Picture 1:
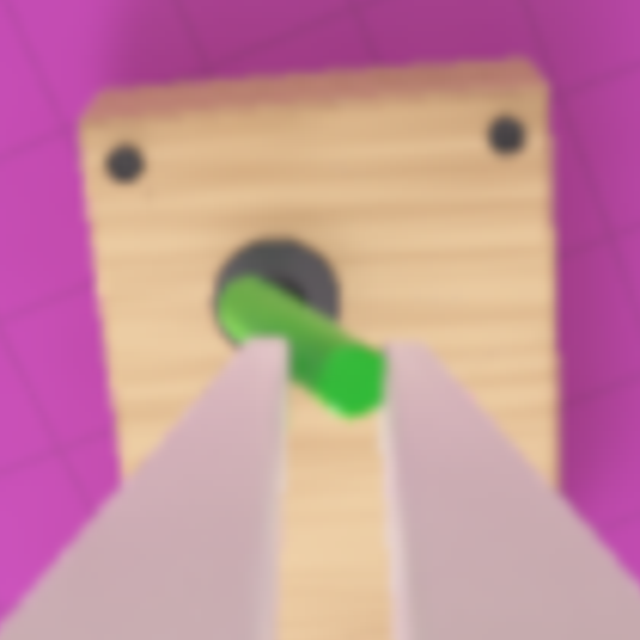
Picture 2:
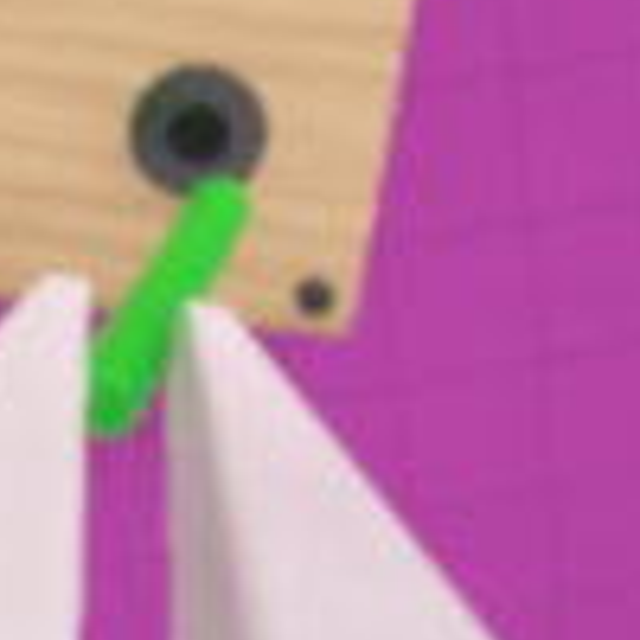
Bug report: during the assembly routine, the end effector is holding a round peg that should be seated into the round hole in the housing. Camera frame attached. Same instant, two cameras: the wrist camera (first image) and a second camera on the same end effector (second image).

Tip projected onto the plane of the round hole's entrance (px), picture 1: [251, 274]
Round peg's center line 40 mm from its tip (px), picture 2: [104, 398]
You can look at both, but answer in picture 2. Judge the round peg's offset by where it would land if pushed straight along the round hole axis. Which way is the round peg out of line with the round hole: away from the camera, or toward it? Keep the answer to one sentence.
It is out of line away from the camera.
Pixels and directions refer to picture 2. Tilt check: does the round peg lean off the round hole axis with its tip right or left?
Right
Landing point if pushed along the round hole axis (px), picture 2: [217, 169]
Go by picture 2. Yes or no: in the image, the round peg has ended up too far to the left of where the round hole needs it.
No
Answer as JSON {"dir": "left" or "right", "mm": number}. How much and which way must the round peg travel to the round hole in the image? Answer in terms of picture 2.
{"dir": "left", "mm": 1.5}
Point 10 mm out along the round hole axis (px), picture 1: [273, 331]
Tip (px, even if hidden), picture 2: [223, 205]
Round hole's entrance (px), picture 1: [276, 303]
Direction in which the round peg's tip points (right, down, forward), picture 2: [0.34, -0.45, 0.83]
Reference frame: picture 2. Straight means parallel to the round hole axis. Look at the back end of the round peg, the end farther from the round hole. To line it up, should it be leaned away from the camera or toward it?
Toward it
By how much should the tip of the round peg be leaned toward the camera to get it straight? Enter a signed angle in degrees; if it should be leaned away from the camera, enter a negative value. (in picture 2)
-3°
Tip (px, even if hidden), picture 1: [246, 307]
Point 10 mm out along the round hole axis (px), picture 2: [202, 162]
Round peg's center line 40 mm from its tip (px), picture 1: [351, 379]
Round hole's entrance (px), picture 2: [198, 135]
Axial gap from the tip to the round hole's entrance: 11.9 mm
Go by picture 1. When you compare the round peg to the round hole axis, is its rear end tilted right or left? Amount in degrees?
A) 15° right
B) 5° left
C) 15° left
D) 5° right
A
